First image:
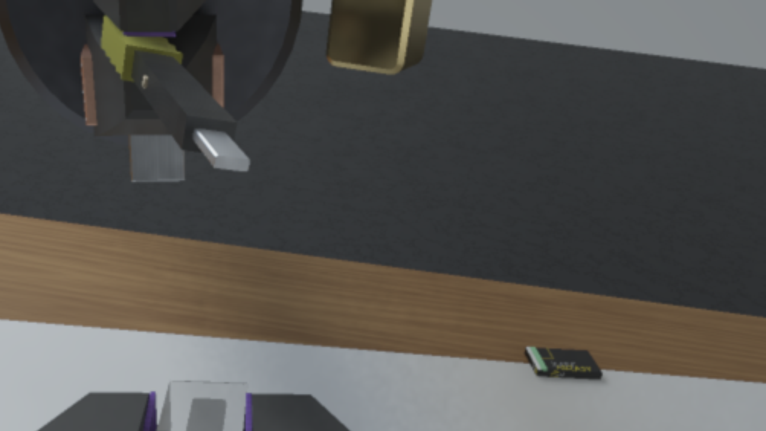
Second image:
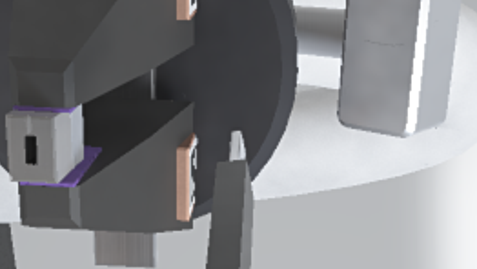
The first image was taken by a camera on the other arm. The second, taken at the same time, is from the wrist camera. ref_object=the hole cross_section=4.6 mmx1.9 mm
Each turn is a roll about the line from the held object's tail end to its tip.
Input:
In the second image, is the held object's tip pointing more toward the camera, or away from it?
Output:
Away

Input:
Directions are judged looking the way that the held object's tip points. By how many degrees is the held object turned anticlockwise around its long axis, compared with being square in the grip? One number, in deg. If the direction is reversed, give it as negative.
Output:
+11
